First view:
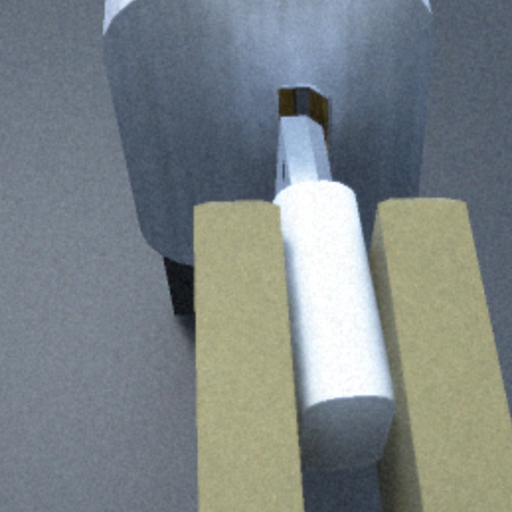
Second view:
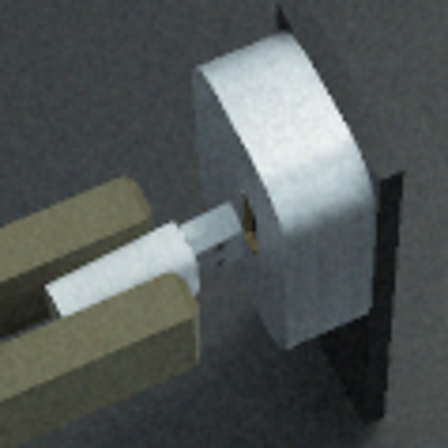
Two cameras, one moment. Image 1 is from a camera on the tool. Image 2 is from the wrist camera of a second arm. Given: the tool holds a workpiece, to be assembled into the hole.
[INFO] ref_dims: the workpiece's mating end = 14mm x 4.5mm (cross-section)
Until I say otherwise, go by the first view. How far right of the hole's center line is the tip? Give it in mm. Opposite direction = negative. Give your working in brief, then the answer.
Tip at (298, 153), hole at (304, 129)
Gap along the axis ≈ 1.8 mm
Pushed straight in, it lands at (296, 139)
Its miss has a component of 8.1 px left
Scale that way ≈ 9.21 px/mm
Offset = 8.1 / 9.21 = 0.9 mm
So: -0.9

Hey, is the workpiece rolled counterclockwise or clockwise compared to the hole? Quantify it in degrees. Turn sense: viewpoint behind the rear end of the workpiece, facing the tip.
clockwise, 4°

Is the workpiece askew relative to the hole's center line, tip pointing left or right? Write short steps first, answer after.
Tip at (298, 153)
30 mm back along its center line: (342, 421)
If it were straight, that would be at (323, 420)
The difference has a component of 19.4 px right
At about 11.06 px/mm, that's 19.4 / 11.06 = 1.8 mm
Its rear end leans asin(1.8 / 30) = 3° that way, so its tip points left
So: left
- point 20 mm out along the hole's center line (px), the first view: (320, 294)
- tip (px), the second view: (237, 231)
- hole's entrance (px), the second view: (249, 225)
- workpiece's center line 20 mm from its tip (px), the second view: (124, 289)
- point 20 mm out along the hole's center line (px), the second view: (132, 276)
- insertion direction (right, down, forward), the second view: [0.90, -0.39, 0.20]
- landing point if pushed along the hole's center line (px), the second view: (247, 226)

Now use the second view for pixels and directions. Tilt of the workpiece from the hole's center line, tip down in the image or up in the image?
up
